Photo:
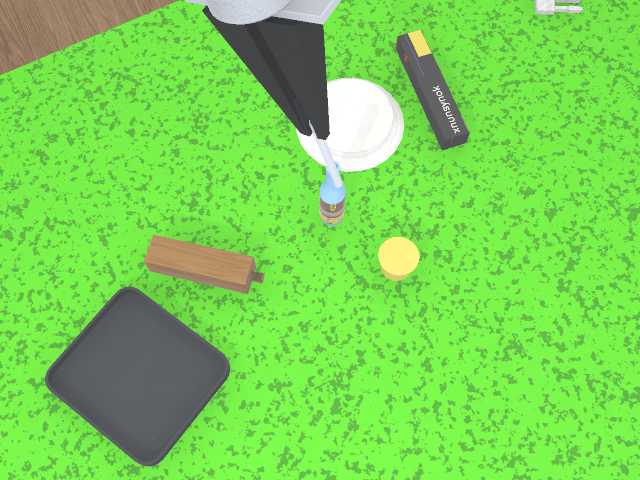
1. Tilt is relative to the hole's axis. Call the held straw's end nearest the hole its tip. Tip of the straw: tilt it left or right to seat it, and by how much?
Left by 16°

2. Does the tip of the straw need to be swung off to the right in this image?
No.

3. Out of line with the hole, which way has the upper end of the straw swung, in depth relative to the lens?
Away from the lens

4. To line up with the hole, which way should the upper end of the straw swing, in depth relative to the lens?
Toward the lens

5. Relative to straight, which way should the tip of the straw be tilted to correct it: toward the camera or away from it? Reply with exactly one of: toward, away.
away

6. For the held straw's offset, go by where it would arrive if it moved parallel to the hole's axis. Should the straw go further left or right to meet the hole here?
left

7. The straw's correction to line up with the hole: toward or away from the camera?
Away

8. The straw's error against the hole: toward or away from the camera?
Toward
